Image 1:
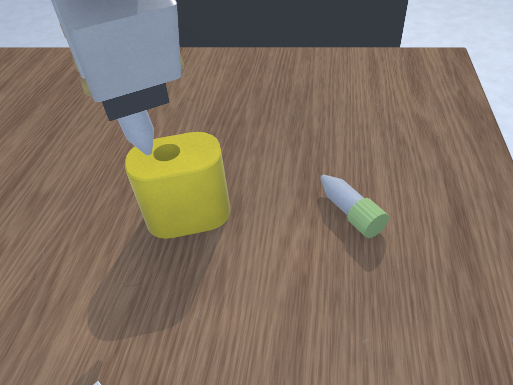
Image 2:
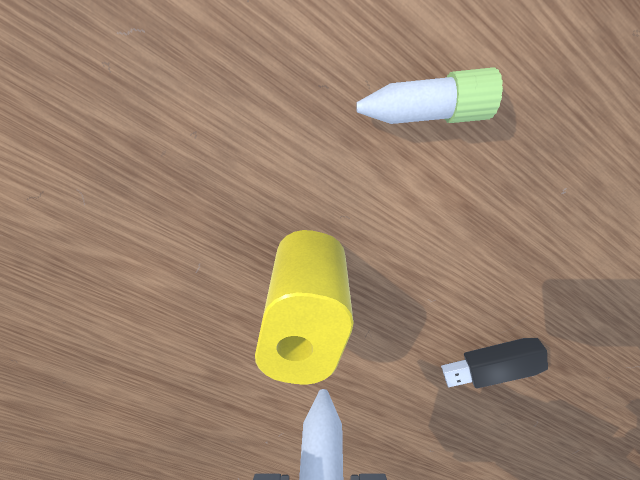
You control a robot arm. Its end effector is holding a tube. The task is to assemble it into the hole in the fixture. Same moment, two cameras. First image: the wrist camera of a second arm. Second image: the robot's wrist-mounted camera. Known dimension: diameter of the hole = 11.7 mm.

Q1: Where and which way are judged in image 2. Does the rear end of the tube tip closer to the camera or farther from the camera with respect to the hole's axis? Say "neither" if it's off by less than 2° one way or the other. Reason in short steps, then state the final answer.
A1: Tip at (323, 391)
20 mm back along its center line: (321, 466)
If it were straight, that would be at (324, 463)
The difference has a component of 3.2 px farther from the camera
At about 1.99 px/mm, that's 3.2 / 1.99 = 1.6 mm
Its rear end leans asin(1.6 / 20) = 5° that way, so its tip points closer to the camera
So: Farther
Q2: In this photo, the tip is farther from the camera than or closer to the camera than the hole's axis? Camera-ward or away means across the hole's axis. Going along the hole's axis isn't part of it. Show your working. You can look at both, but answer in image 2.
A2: Image 2: tip at (323, 391), hole at (294, 348)
Image 1: tip at (148, 153), hole at (166, 152)
Let g be the gap along the axis, d the offset away from image 2's camera, and s the offset to the right in image 2
s ≈ 9.4 mm
In image 2 it looks 11.8 mm out along the axis: 0.76 g + 0.65 d - 0.04 s = 11.8
In image 1 it looks -6.8 mm across the axis (right is positive): -1.0 d + 0.09 s = -6.8
Solving: g = 9.5 mm, d = 7.6 mm
So: Farther
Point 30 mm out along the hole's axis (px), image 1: (149, 90)
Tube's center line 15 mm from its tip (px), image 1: (135, 122)
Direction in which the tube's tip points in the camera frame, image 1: [0.16, 0.70, 0.70]
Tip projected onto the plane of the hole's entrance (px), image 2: (323, 365)
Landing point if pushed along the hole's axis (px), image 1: (154, 170)
